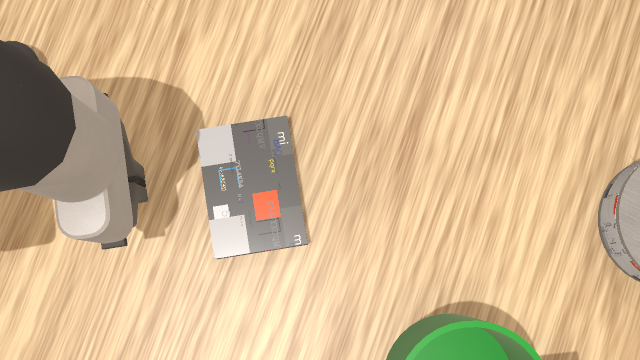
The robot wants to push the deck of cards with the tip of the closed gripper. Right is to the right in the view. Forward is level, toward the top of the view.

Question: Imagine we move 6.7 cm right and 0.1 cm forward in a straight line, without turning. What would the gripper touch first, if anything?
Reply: The deck of cards
